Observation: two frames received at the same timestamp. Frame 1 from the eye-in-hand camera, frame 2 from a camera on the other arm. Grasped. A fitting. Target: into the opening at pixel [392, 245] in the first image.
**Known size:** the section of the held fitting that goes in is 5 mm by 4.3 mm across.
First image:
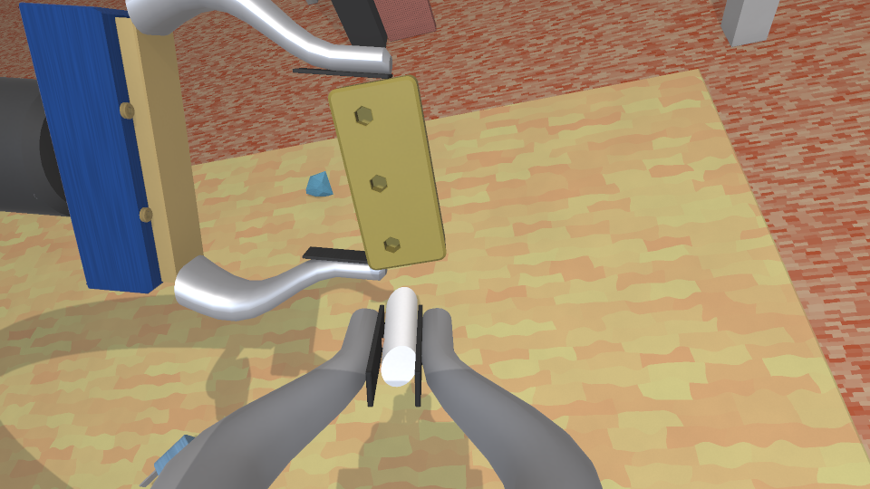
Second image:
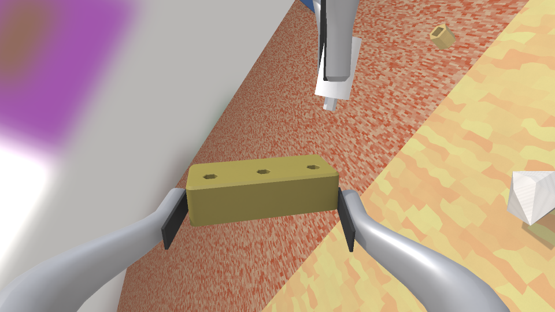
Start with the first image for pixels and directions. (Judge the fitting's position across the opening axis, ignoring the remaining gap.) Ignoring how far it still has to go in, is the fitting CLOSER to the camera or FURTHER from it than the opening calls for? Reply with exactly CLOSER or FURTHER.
FURTHER
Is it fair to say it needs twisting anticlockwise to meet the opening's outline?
Yes
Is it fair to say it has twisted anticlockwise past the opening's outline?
No
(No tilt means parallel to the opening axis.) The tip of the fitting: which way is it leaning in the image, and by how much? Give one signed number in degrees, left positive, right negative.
3°
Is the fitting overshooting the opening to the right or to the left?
right
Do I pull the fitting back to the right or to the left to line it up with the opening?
left
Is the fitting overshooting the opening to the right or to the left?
right
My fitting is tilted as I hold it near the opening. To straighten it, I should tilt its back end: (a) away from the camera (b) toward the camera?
b
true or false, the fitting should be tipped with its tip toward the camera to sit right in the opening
false
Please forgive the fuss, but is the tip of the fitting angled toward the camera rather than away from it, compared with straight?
Yes
